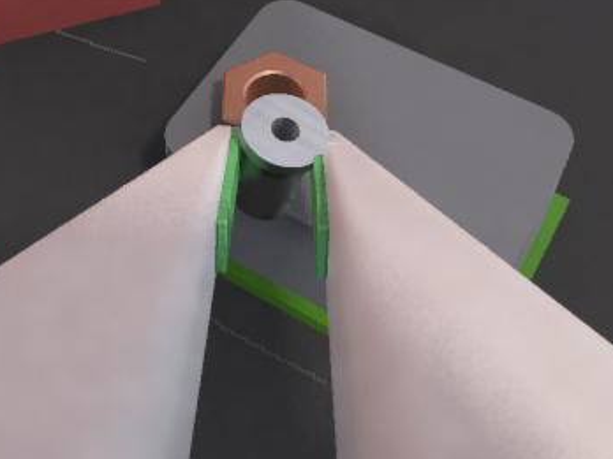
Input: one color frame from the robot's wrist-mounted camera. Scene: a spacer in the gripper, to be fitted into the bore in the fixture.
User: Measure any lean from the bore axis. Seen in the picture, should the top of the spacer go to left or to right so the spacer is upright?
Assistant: left
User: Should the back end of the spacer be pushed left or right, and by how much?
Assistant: Left, 11°
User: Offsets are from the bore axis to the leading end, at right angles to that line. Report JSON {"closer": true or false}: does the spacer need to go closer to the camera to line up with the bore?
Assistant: {"closer": false}
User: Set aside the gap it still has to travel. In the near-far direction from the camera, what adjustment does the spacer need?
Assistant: Move it farther from the camera.
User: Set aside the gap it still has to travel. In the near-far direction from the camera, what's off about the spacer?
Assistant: It's too near the camera.
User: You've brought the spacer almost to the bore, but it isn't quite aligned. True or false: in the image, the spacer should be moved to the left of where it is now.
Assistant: False
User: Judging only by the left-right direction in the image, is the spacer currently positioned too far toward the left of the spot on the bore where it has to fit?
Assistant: Yes
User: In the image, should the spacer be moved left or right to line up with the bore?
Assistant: Right
